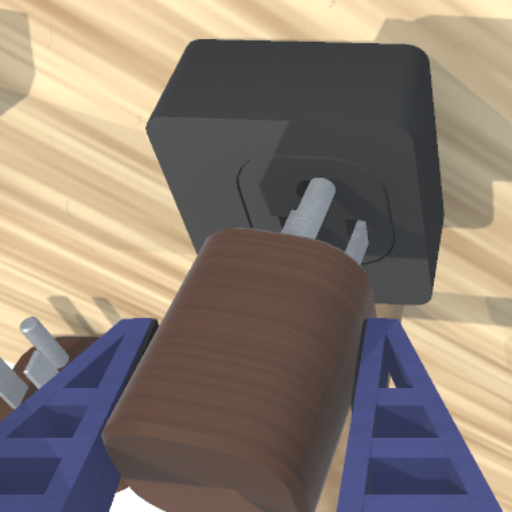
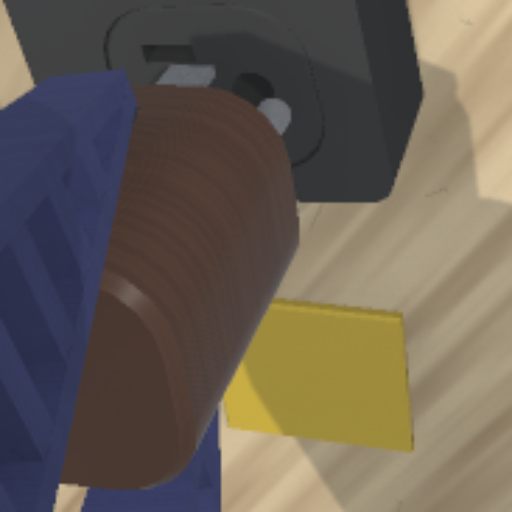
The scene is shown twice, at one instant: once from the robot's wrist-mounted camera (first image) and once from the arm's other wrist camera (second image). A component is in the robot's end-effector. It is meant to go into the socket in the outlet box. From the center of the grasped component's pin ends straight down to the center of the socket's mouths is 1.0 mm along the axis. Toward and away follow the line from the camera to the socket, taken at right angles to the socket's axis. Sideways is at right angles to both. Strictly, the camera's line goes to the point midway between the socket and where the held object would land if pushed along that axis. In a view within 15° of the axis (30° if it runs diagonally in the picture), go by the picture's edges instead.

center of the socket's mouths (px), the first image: [317, 213]
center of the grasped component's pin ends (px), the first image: [327, 206]
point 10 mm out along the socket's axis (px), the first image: [305, 255]
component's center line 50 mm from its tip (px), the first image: [217, 462]
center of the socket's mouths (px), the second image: [213, 91]
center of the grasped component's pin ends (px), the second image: [236, 110]
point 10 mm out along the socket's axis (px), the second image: [187, 135]
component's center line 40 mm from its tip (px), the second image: [107, 294]
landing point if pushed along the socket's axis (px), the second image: [238, 106]
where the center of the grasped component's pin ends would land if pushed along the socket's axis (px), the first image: [328, 203]

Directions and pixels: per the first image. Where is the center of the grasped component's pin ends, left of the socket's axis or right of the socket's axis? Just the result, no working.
right

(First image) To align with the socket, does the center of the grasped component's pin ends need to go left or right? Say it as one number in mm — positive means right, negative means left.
-1.4

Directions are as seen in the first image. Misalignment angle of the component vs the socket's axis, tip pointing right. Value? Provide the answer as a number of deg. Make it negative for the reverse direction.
6

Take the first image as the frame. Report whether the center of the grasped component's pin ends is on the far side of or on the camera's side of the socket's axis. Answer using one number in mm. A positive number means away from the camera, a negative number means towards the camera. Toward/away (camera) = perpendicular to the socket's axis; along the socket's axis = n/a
-3.7

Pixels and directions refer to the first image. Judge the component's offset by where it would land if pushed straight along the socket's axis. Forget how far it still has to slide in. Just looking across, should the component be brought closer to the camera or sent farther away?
farther away

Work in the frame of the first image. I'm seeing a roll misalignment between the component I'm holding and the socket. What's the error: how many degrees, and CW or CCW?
2° CW

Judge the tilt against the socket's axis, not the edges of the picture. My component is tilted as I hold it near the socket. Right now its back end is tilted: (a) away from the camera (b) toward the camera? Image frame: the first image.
a

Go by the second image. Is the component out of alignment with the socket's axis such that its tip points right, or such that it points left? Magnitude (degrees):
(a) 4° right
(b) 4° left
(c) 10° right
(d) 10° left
a

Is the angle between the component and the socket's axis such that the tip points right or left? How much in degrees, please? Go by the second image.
right, 4°
